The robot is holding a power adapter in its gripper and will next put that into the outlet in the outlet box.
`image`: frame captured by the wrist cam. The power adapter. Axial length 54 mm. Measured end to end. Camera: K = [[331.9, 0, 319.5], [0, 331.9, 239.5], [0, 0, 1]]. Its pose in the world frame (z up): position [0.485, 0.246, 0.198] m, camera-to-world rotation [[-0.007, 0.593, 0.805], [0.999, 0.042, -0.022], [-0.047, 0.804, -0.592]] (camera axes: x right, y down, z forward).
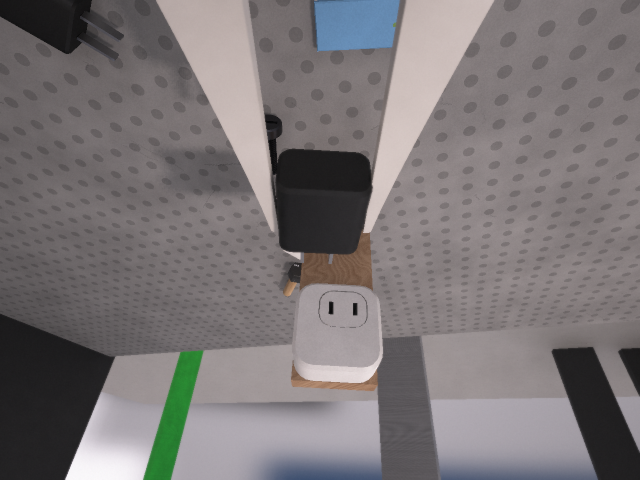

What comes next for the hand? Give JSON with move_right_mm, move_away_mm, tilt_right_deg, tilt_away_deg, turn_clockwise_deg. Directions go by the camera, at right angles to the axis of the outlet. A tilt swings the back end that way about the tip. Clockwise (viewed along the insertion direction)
{"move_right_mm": 15.8, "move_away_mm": -7.3, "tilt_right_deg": -2, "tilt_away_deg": 0, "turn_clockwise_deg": 2}

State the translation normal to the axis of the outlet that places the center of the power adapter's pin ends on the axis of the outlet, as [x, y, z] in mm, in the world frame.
[0.3, 15.3, 8.3]

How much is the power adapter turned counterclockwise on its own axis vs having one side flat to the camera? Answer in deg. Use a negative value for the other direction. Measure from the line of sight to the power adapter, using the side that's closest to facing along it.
3.5

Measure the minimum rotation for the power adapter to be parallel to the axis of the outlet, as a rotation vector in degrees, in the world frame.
[0, 0, 2]

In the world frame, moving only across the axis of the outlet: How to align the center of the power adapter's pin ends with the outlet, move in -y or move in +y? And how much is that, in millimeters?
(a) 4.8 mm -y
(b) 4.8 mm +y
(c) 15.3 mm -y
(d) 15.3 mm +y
d
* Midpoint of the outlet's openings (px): [343, 308]
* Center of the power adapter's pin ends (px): [316, 258]
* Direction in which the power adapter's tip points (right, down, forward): [-0.06, 0.59, 0.81]
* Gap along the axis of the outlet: 34.6 mm
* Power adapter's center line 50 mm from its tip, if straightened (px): [318, 177]
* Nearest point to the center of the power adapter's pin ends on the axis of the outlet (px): [349, 275]
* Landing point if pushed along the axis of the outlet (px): [315, 292]
